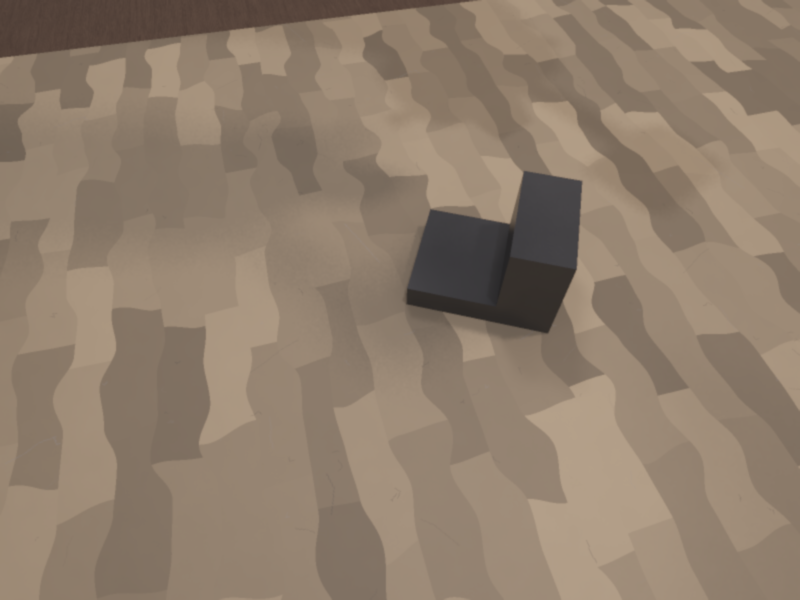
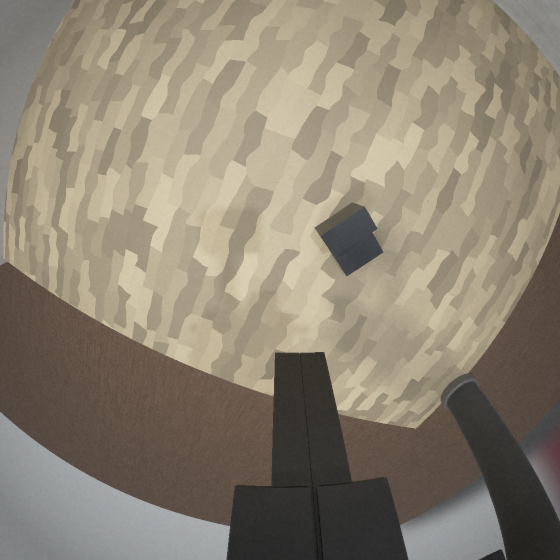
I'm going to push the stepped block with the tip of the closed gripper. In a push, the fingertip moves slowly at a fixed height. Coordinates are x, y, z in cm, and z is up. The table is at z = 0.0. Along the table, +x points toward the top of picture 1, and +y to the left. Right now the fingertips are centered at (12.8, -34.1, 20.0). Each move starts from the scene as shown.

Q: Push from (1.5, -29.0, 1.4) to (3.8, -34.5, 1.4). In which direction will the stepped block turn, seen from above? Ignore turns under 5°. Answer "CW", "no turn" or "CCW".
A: CCW

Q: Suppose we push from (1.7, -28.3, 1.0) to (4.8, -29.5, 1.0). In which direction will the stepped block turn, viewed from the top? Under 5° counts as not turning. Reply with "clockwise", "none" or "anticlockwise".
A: clockwise

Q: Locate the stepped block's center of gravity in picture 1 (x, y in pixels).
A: (512, 256)

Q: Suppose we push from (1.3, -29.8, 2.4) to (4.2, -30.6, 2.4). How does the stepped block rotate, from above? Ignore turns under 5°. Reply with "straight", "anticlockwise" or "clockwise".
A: straight

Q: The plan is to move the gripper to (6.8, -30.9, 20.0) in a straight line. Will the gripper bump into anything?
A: No.

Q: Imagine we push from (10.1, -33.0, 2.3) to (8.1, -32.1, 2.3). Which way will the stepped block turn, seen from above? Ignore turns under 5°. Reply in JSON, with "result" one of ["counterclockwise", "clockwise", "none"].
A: {"result": "none"}

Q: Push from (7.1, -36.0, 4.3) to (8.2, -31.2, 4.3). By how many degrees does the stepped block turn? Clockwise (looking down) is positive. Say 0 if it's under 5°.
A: -46

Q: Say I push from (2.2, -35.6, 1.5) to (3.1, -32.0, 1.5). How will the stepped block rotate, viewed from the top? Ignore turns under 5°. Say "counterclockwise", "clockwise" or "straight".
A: clockwise

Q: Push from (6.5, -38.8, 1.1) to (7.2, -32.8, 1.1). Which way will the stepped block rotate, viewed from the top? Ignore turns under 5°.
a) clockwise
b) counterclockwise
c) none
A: b

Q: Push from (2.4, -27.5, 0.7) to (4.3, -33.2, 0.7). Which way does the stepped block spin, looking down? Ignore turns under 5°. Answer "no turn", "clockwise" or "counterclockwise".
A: counterclockwise

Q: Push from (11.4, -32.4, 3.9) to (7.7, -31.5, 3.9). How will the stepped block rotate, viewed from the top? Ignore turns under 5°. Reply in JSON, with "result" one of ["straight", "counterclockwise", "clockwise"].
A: {"result": "straight"}

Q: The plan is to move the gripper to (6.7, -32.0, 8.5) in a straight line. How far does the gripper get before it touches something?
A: All the way
